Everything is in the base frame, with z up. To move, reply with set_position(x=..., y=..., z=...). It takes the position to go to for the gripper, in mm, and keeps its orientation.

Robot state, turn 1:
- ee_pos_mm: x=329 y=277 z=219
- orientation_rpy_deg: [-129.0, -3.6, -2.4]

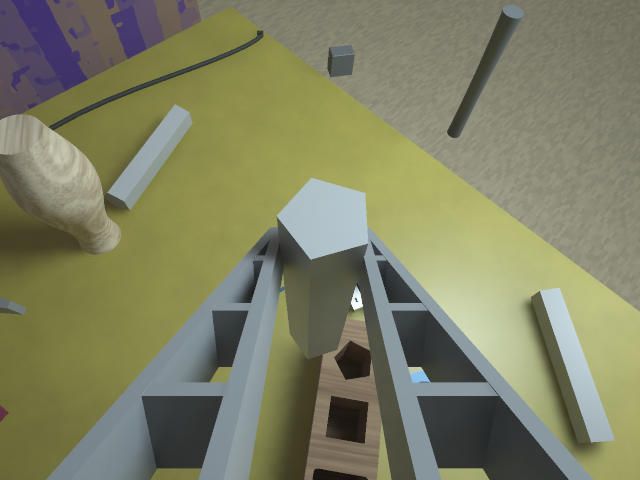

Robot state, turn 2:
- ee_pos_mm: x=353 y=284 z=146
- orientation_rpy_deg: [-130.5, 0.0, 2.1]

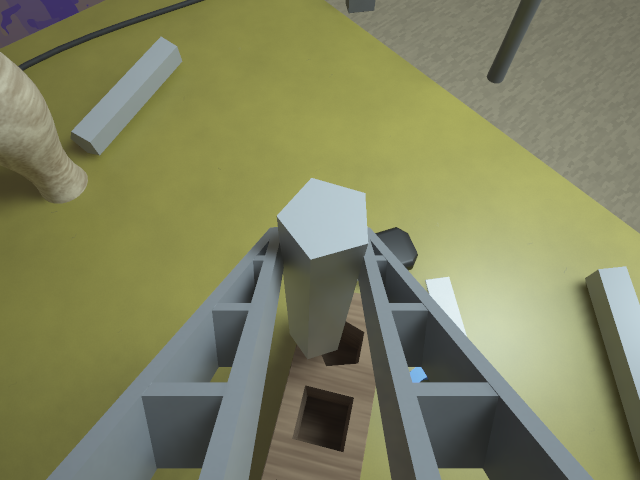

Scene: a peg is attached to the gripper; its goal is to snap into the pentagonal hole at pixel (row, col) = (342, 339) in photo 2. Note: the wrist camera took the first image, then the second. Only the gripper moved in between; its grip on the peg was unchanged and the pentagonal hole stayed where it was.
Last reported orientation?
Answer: [-130.5, 0.0, 2.1]
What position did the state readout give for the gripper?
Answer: x=353 y=284 z=146
